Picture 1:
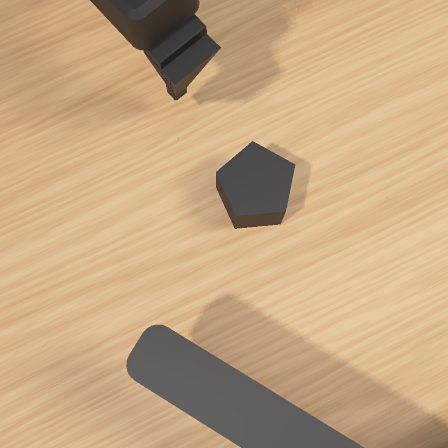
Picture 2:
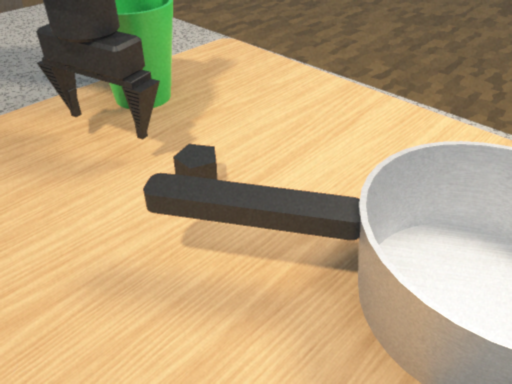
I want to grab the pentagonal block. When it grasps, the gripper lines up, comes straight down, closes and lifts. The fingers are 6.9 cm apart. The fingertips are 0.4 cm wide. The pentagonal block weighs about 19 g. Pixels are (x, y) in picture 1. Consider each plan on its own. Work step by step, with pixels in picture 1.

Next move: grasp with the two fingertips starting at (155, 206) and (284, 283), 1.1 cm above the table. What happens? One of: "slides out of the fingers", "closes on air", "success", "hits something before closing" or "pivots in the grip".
Way in: clear.
Between the pads: nothing. They close 1.0 cm to the side of it.
Answer: closes on air

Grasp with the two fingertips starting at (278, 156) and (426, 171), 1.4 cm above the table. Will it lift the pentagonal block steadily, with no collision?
Way in: a finger hits the pentagonal block at (265, 153).
Answer: No.

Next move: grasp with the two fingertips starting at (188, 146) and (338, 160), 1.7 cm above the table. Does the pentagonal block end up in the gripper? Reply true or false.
Way in: clear.
The fingers overlap it by 0.9 cm from their tips.
They only catch its edge, so the first finger pushes it aside.
Answer: false

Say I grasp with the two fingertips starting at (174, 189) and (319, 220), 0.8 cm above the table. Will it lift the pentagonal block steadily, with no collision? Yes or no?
Way in: clear.
The fingers overlap it by 1.8 cm from their tips.
Width at the pads: 2.9 cm
Once gripped, the pads press on it about 20° from head-on.
Weight: about 19 g
Center of mass: (255, 188), 0.7 cm horizontally from the middle of where it's gripped
The pads can hold that.
Answer: Yes

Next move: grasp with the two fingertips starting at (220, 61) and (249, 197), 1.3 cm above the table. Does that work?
Way in: a finger hits the pentagonal block at (259, 202).
Answer: No.

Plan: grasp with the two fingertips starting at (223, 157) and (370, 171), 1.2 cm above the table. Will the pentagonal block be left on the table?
Way in: clear.
The fingers overlap it by 1.4 cm from their tips.
They only catch its edge, so the first finger pushes it aside.
Answer: Yes

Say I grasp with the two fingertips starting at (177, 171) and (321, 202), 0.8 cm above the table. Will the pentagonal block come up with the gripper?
Way in: clear.
The fingers overlap it by 1.8 cm from their tips.
Width at the pads: 3.3 cm
Once gripped, the pads press on it head-on.
Weight: about 19 g
Center of mass: (255, 188), 0.3 cm horizontally from the middle of where it's gripped
The pads can hold that.
Answer: Yes

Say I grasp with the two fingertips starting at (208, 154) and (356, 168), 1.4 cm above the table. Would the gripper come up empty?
Way in: clear.
The fingers overlap it by 1.2 cm from their tips.
They only catch its edge, so the first finger pushes it aside.
Answer: Yes
